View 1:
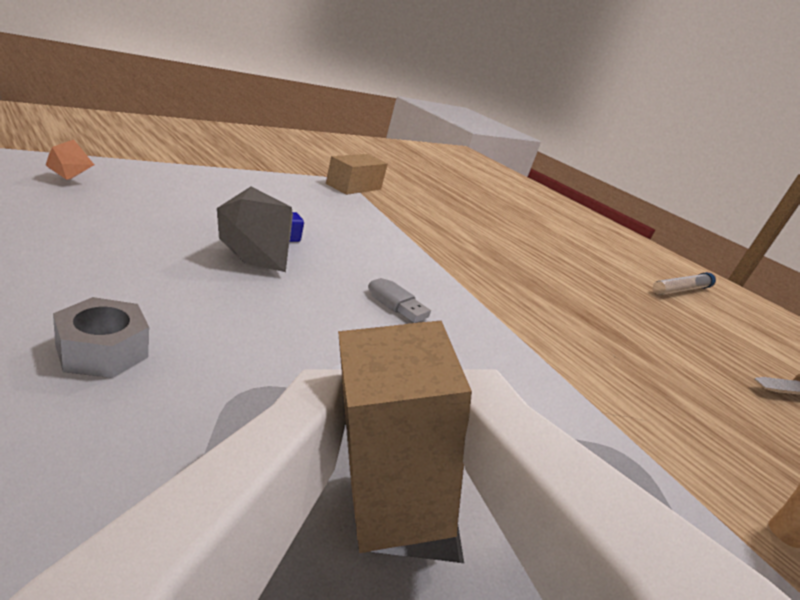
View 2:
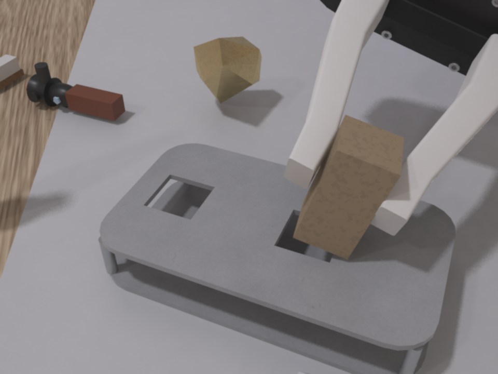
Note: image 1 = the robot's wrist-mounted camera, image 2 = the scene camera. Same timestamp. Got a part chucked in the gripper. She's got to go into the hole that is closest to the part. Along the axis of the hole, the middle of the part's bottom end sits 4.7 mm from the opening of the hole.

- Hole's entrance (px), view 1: (414, 514)
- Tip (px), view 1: (399, 501)
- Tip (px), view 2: (324, 228)
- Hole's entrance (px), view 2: (310, 234)
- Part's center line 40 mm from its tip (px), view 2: (366, 153)
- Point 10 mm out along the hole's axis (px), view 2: (312, 216)
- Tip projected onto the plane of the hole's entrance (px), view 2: (323, 237)
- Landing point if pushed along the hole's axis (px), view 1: (394, 514)
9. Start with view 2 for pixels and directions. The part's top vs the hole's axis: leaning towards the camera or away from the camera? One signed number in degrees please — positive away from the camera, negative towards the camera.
-1
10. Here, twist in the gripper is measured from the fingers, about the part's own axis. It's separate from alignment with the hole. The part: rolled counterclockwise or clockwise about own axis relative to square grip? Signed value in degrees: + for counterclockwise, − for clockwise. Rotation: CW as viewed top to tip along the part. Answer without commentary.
10
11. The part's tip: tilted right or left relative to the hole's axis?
Left
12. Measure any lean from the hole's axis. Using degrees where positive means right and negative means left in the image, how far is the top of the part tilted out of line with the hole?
16°
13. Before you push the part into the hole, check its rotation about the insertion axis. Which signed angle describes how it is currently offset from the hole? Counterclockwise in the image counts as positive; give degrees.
+8°
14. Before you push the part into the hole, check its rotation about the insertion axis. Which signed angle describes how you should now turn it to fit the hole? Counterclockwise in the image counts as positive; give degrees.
-8°
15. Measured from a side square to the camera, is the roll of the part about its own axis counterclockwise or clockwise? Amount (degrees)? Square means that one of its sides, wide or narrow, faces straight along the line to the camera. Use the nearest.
Counterclockwise, 11°
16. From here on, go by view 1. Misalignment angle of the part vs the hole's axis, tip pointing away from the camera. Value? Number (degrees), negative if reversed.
9
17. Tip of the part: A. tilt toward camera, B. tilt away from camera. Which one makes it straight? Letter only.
A
